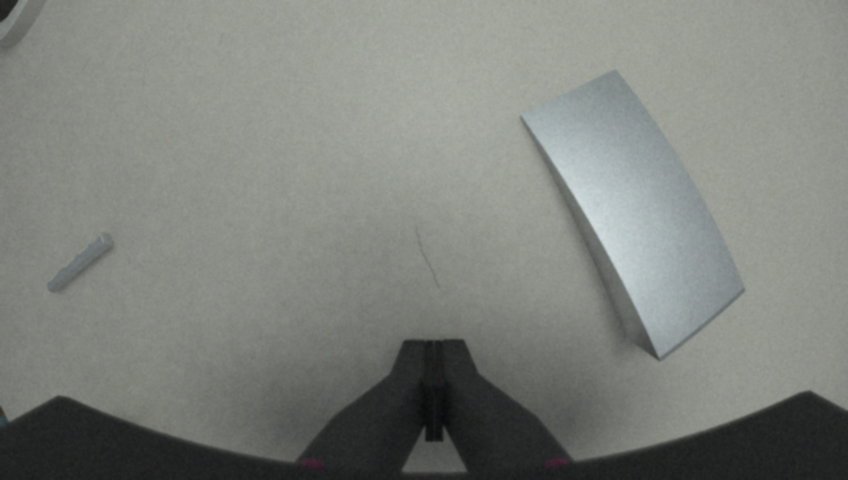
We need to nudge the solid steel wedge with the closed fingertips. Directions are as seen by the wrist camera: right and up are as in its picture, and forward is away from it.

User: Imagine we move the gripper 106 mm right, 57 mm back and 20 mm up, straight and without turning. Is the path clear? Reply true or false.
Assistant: true
